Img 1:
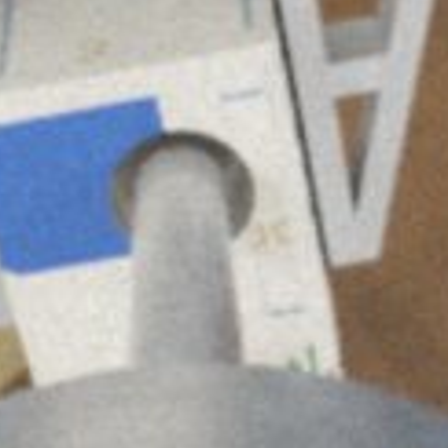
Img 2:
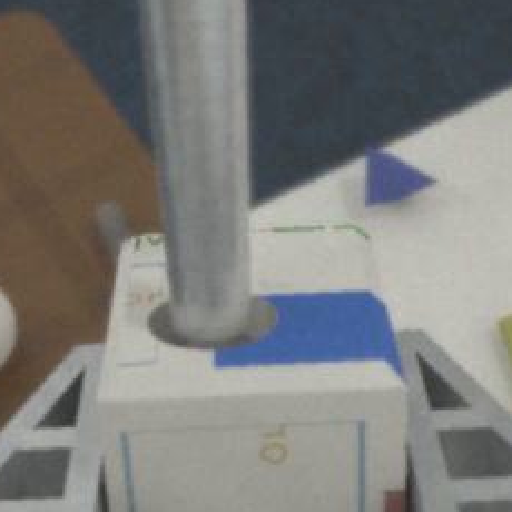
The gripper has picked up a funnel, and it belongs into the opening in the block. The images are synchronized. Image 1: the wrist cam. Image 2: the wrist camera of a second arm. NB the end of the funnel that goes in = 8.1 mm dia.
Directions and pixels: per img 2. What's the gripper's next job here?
It's lined up and straight, so guide it straight in.
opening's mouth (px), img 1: [181, 196]
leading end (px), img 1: [180, 186]
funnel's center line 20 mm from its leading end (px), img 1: [184, 327]
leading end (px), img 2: [211, 322]
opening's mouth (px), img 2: [212, 319]
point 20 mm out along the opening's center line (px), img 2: [198, 82]
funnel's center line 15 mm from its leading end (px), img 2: [200, 147]
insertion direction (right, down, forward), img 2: [0.03, 0.87, 0.49]
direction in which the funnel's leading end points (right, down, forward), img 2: [0.03, 0.87, 0.49]
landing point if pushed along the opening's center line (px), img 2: [211, 324]
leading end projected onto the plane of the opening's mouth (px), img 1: [180, 185]
